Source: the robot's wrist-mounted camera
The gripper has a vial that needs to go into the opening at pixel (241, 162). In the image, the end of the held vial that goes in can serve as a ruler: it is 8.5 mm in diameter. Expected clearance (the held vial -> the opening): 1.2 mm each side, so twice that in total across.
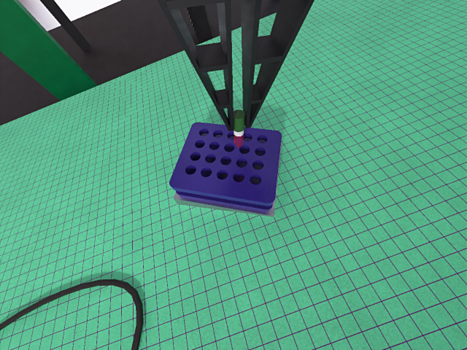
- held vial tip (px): (238, 146)
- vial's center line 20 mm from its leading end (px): (238, 132)
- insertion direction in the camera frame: [0.07, 0.47, 0.88]
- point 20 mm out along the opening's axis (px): (241, 150)
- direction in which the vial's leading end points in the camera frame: [0.04, 0.48, 0.87]
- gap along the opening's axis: 9 mm
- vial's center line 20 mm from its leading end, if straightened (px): (238, 133)

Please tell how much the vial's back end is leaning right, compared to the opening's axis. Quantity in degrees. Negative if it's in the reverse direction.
2

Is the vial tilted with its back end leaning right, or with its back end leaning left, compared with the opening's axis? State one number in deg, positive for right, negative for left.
2

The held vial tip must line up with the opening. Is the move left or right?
right

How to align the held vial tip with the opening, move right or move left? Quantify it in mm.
right, 2 mm

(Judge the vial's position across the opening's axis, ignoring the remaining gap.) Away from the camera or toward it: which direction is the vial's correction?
Toward the camera.
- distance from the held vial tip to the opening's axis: 13 mm
